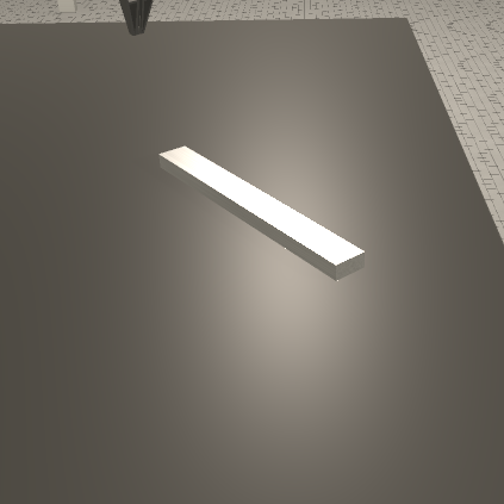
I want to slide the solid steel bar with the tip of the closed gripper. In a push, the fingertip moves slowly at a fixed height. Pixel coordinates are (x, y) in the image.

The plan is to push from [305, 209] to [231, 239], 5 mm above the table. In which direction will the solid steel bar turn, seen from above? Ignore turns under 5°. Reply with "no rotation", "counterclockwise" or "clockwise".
clockwise
